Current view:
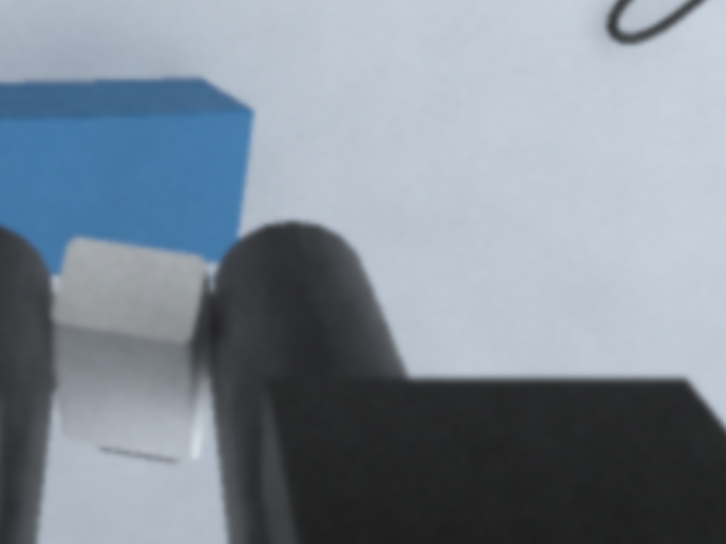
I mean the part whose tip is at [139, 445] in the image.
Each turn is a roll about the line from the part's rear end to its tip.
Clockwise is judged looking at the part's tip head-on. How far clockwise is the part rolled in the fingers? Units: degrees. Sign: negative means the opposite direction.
-11
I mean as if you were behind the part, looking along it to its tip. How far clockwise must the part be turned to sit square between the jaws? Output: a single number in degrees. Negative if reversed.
-11
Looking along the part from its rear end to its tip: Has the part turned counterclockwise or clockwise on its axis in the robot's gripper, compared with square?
clockwise
